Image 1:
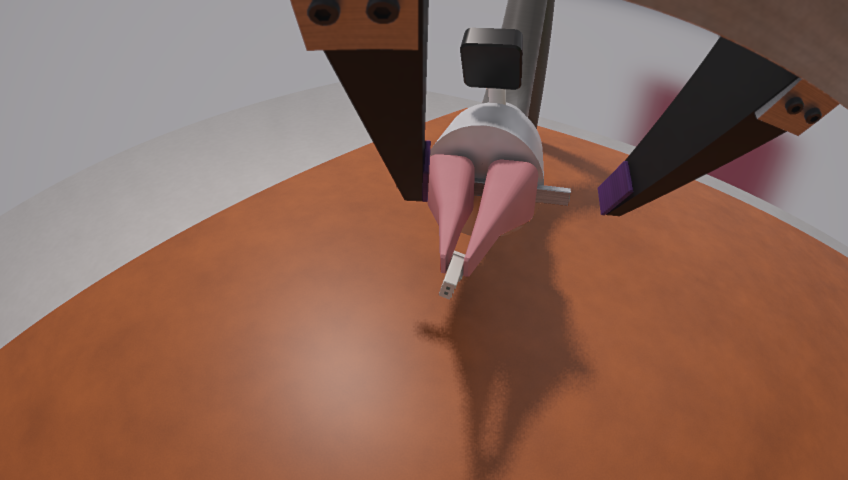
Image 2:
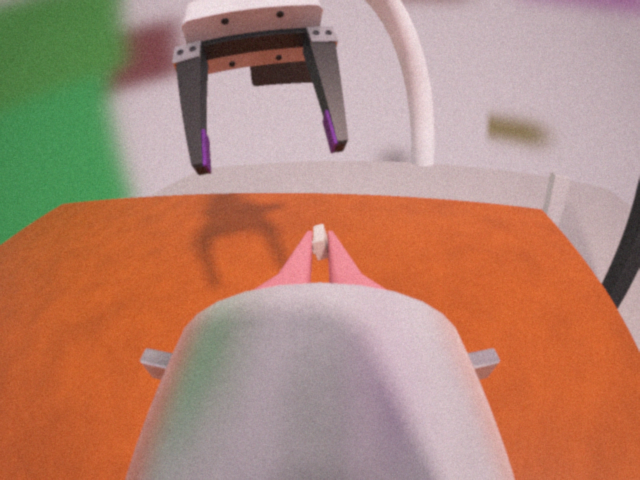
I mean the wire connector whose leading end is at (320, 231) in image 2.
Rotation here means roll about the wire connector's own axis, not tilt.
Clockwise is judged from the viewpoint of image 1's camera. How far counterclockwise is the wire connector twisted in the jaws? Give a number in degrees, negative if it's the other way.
-17
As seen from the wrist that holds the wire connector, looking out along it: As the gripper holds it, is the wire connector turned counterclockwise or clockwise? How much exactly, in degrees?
counterclockwise, 17°
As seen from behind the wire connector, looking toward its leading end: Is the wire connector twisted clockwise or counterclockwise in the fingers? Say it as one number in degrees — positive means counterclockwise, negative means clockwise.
17
